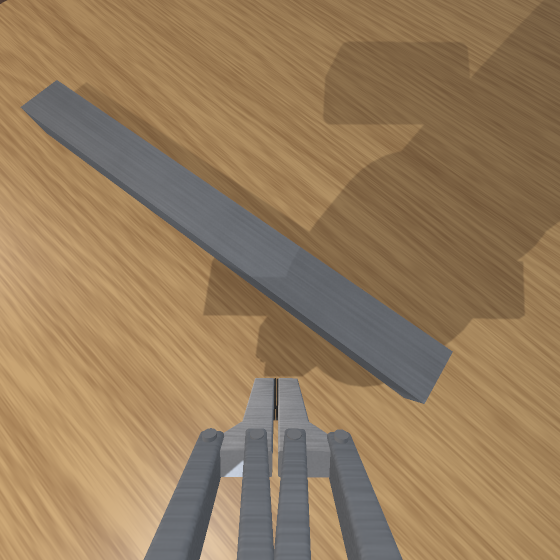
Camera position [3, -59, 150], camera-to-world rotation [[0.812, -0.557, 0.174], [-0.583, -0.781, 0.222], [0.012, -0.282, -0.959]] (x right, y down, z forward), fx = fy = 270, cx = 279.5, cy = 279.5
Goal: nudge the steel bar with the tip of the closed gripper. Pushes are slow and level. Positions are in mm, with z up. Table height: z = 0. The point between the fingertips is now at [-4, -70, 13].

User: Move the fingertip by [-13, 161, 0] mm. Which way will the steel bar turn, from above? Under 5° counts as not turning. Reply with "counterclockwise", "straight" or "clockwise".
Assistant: straight
